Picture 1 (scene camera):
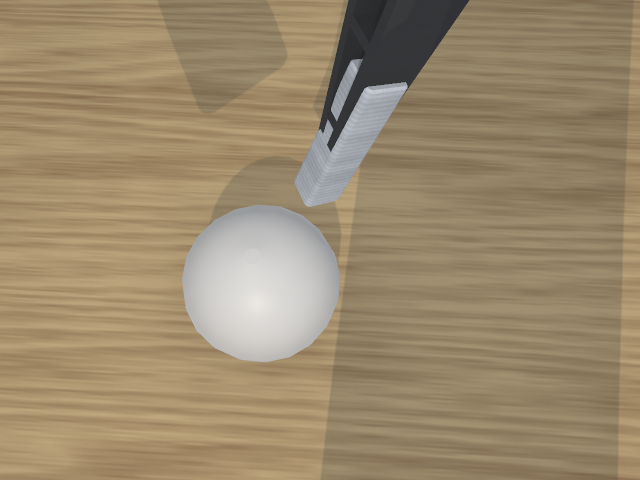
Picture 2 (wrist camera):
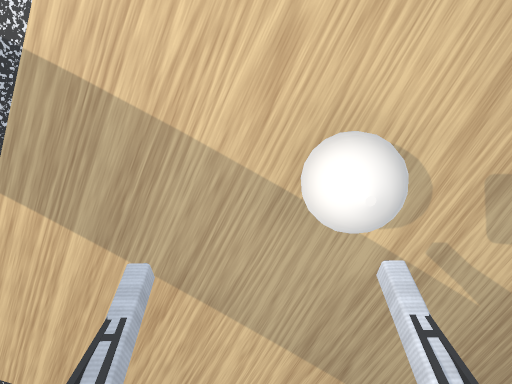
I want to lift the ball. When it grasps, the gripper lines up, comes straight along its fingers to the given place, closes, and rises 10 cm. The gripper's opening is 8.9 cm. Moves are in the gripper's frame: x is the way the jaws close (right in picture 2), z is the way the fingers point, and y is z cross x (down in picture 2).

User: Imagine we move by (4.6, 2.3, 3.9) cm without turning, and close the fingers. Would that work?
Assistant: No.
